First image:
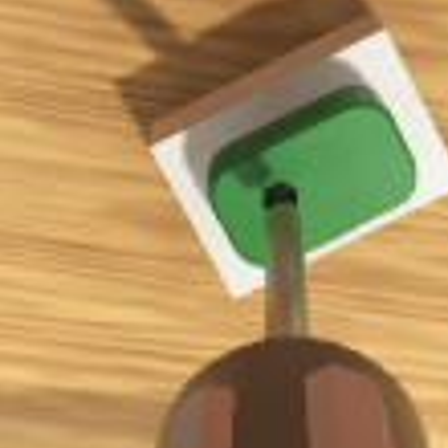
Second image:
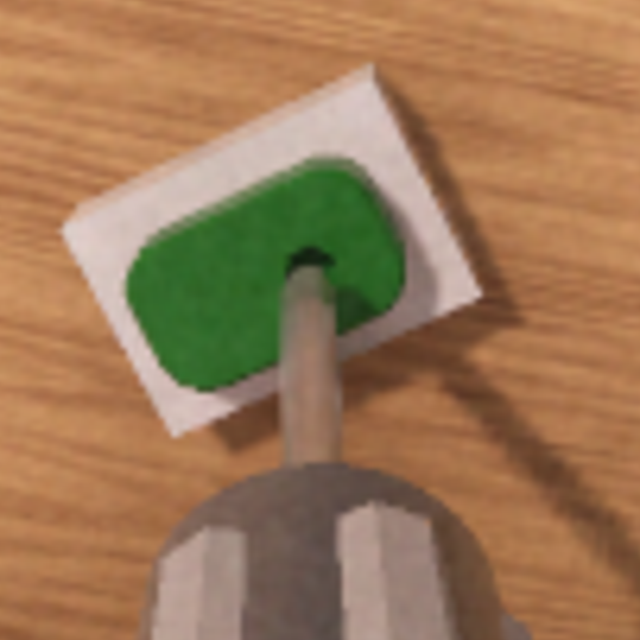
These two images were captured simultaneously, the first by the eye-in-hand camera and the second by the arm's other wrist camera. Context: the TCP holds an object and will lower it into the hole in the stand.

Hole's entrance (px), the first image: [279, 199]
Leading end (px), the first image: [282, 217]
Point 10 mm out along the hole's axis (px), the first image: [285, 228]
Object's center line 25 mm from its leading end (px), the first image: [285, 290]
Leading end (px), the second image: [307, 286]
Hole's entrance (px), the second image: [310, 269]
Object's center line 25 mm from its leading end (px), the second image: [311, 388]
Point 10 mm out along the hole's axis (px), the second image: [305, 297]
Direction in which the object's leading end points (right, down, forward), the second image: [-0.01, -0.15, 0.99]
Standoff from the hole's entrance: 6 mm
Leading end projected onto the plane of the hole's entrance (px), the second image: [311, 269]
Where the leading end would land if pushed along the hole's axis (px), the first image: [279, 199]
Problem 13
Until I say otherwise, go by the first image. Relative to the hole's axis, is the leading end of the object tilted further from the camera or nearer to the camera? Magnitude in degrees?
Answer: 4 degrees further
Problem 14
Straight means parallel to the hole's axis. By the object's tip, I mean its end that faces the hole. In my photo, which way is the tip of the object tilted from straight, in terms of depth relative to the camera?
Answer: Away from the camera
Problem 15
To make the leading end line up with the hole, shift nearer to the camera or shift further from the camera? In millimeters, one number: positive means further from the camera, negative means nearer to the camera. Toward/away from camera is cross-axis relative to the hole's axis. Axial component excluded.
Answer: 0
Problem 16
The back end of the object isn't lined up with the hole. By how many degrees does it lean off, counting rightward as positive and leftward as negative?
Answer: -3°
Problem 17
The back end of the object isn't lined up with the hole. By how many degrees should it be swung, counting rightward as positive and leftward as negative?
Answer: +3°
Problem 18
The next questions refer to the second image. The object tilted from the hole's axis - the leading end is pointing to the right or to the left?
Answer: Left
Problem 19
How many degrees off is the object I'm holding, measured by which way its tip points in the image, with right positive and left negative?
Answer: -4°
